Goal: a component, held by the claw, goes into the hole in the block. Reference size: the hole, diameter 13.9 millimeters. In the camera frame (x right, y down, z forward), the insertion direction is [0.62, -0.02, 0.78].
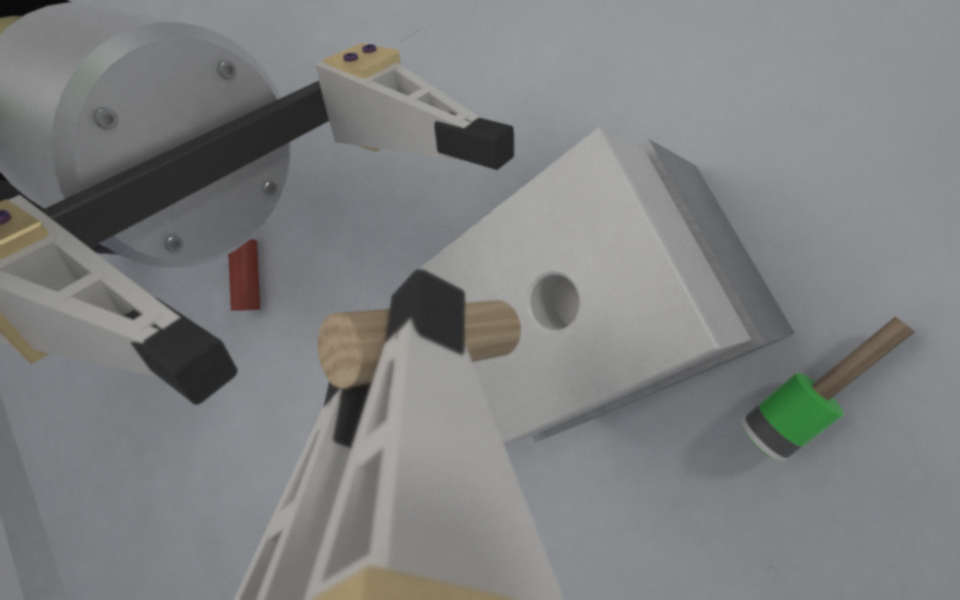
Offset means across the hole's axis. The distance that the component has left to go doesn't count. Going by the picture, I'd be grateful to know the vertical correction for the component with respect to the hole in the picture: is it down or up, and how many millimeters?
Up, 5 mm
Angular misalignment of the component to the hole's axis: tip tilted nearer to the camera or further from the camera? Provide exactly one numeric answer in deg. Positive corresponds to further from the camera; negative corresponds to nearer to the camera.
-3
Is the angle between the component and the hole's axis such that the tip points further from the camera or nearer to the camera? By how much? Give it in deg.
nearer, 3°
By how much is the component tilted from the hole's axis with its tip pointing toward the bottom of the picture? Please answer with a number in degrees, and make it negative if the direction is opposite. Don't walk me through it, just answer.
-2
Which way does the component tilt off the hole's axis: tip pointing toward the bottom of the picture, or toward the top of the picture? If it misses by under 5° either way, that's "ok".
ok
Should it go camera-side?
No.
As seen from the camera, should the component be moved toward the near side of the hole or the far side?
far
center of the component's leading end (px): x=498, y=328
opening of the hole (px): x=552, y=302
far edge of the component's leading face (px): x=477, y=329
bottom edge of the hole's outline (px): x=554, y=330
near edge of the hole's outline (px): x=577, y=300
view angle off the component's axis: 40°
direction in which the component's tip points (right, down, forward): [0.66, -0.05, 0.75]
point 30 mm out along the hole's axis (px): x=476, y=304
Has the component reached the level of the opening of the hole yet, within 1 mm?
no
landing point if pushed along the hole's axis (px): x=559, y=322
